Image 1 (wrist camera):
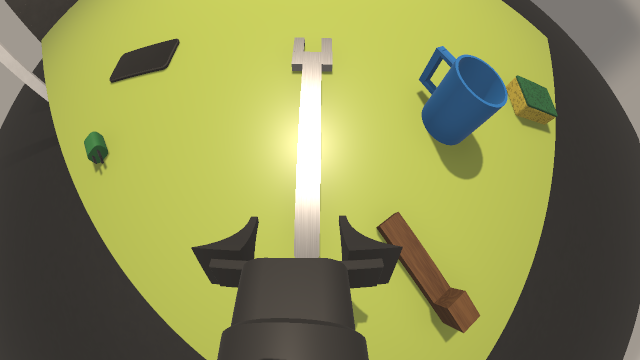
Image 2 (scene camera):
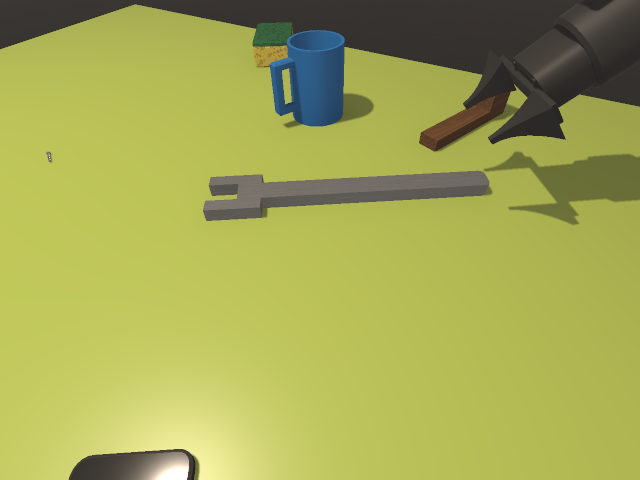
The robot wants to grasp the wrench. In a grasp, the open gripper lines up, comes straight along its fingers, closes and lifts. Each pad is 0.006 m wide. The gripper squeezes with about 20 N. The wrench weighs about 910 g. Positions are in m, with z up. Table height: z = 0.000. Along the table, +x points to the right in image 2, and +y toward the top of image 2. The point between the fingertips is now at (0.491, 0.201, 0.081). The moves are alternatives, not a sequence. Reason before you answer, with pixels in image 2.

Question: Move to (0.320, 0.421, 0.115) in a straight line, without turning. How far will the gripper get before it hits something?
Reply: Path of the gripper's tip: (476, 122) to (296, 10)
Height above the table: 0.081 m to 0.115 m
Nothing is in the way.
Answer: All the way

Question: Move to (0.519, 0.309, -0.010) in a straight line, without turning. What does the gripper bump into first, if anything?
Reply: Path of the gripper's tip: (476, 122) to (454, 143)
Height above the table: 0.081 m to -0.010 m
After 0.103 m, a finger hits the stepped wooden block at (452, 127).
Answer: The stepped wooden block

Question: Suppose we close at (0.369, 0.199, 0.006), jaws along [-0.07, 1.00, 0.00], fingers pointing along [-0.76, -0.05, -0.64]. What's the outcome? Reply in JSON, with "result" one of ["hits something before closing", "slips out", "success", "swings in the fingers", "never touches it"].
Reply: Open fingertips: (337, 175) and (343, 209)
Their height above the table: 0.006 m
Way in: clear.
The fingers overlap it by 0.016 m from their tips.
Width at the pads: 0.024 m
Once gripped, the pads press on it head-on.
Weight: about 910 g
Center of mass: (335, 191)
The pads can hold that.
Answer: {"result": "success"}

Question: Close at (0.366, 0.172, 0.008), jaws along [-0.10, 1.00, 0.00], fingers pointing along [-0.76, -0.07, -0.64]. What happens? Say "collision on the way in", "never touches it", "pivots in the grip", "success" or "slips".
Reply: Open fingertips: (334, 190) and (342, 227)
Their height above the table: 0.008 m
Way in: a finger hits the wrench at (346, 184).
Answer: collision on the way in

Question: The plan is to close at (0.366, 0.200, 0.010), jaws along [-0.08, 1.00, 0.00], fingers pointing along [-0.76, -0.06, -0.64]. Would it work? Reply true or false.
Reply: Open fingertips: (334, 172) and (340, 206)
Their height above the table: 0.010 m
Way in: clear.
The fingers overlap it by 0.010 m from their tips.
Width at the pads: 0.024 m
Once gripped, the pads press on it head-on.
Weight: about 910 g
Center of mass: (335, 191)
The pads can hold that.
Answer: true
